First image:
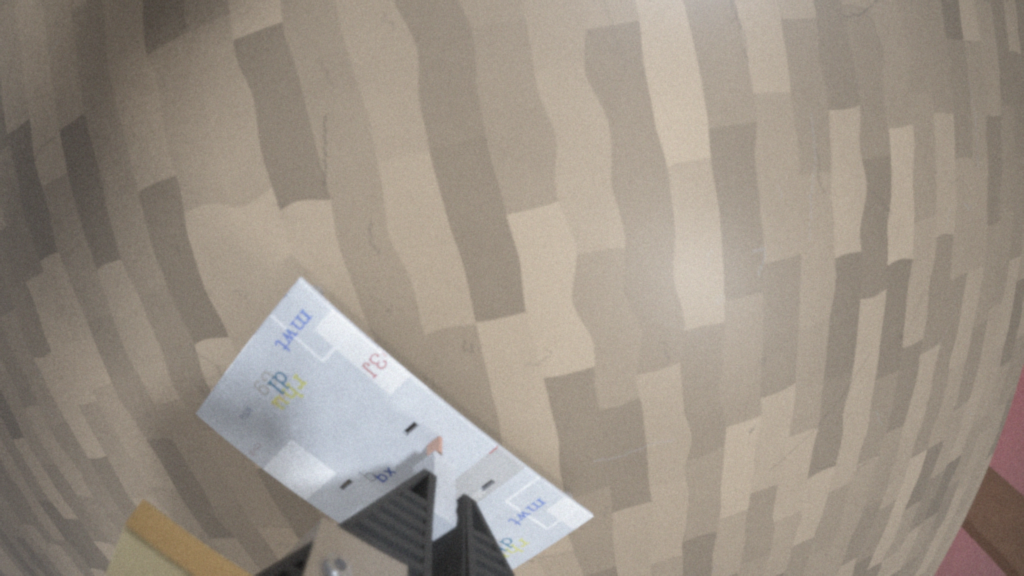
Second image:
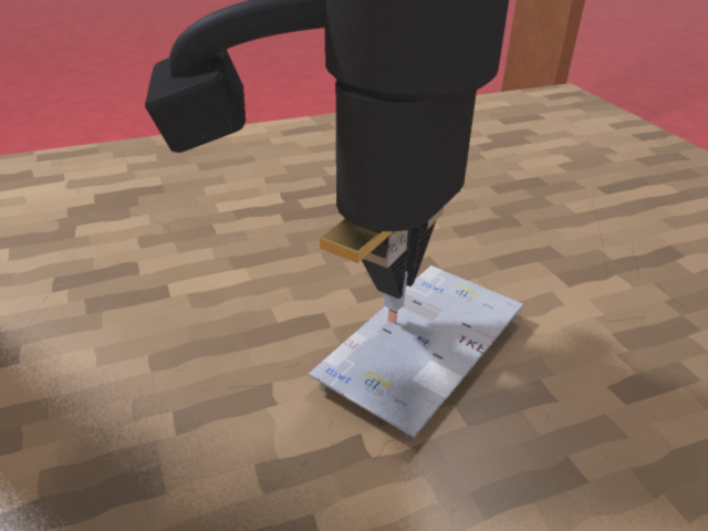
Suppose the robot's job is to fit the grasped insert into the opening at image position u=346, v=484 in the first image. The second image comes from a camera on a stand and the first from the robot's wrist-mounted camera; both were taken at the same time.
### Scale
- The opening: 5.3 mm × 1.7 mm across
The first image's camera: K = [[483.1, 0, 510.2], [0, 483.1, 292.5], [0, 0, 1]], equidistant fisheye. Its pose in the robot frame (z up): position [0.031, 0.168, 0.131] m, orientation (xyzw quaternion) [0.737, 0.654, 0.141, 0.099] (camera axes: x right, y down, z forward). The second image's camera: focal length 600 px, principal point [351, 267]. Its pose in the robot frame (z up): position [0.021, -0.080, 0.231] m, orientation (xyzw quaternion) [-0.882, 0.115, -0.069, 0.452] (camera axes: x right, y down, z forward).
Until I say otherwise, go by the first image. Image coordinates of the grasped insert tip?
[434, 441]
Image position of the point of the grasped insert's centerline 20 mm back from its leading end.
[433, 491]
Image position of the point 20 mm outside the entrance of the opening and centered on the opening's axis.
[332, 531]
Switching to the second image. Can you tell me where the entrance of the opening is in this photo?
[438, 356]
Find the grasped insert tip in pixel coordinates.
[392, 321]
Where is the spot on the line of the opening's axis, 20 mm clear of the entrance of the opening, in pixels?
[442, 325]
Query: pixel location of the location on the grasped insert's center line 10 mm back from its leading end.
[393, 306]
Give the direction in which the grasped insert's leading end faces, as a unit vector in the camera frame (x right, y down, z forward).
[-0.04, 0.84, 0.55]
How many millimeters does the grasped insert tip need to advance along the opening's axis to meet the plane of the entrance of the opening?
0.2 mm
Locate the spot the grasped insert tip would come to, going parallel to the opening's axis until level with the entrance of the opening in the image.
[392, 322]
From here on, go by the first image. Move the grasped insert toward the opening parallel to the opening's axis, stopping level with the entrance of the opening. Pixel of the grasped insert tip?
[434, 440]
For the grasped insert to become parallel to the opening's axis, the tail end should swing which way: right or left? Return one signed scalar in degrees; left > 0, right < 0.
+2
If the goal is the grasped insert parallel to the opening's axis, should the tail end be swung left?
yes
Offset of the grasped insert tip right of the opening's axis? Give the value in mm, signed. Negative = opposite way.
+22.6
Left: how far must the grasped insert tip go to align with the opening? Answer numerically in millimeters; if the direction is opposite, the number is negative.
+22.6
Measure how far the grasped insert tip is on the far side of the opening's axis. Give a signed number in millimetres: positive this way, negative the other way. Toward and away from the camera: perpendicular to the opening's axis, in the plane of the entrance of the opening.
-24.6
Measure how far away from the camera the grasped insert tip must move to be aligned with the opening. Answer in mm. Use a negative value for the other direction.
+24.6
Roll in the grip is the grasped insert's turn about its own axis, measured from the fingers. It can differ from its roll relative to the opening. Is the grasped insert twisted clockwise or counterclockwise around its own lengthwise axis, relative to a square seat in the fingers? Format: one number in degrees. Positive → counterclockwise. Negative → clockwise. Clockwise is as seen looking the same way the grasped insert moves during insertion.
-5
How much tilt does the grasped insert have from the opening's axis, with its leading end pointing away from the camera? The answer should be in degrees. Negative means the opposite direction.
-1
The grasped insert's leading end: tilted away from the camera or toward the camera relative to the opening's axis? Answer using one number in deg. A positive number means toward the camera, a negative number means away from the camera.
+1
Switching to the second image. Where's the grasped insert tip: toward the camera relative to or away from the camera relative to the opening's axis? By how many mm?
21.9 mm away
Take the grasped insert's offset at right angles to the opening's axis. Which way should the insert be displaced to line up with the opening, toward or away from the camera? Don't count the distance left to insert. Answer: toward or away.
toward
